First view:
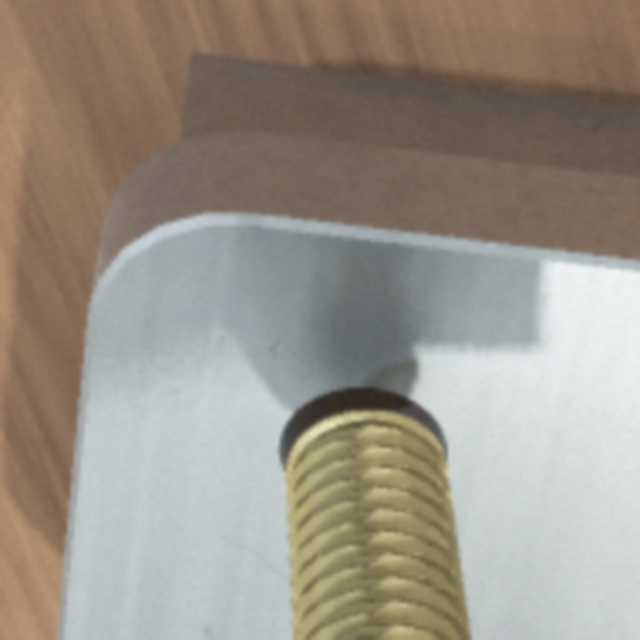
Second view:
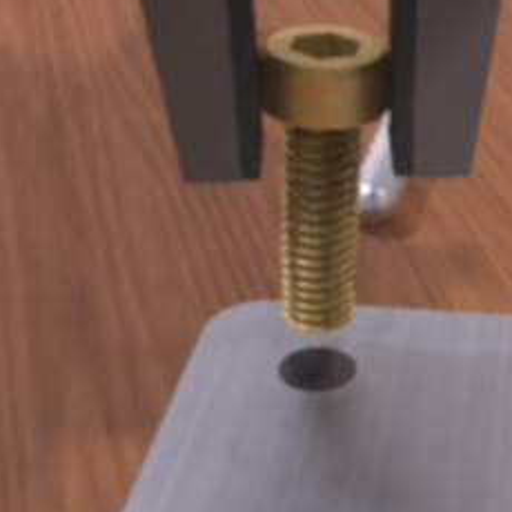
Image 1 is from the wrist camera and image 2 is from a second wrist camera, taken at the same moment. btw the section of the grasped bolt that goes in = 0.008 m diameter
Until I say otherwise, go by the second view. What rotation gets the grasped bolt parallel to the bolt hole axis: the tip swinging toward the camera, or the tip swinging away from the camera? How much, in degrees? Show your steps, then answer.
If it were straight, the grasped bolt would be seen about 58° from end-on
It's seen about 57° from end-on
Its rear end leans 58 - 57 = 1° toward the camera, so its tip points away from the camera
Final answer: toward, 1°
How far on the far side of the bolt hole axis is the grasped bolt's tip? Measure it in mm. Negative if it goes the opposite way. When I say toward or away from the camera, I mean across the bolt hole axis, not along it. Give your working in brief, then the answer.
The second view: tip at (317,315), bolt hole at (317,368)
The first view: tip at (366,466), bolt hole at (363,451)
Let g be the gap along the axis, d the offset away from the second view's camera, and s the offset to the right in the second view
s ≈ 0.3 mm
In the second view it looks 5.7 mm out along the axis: 0.83 g + 0.56 d = 5.7
In the first view it looks 0.7 mm out along the axis: 0.69 g - 0.72 d - 0.03 s = 0.7
Solving: g = 4.6 mm, d = 3.4 mm
Final answer: 3.4
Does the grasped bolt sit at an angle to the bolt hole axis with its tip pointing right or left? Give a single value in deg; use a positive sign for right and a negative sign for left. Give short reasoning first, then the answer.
Tip at (317,315)
20 mm back along its center line: (322,140)
If it were straight, that would be at (310,139)
The difference has a component of 11.8 px right
At about 10.28 px/mm, that's 11.8 / 10.28 = 1.1 mm
Its rear end leans asin(1.1 / 20) = 3° that way, so its tip points left
Final answer: -3
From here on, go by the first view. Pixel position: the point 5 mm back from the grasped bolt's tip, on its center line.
(373,546)
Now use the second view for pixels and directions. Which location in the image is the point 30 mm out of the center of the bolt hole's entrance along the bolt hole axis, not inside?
(306,97)
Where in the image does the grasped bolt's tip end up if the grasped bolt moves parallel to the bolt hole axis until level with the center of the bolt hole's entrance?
(318,351)
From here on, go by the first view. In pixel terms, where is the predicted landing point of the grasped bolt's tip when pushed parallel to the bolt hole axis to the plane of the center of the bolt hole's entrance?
(365,400)
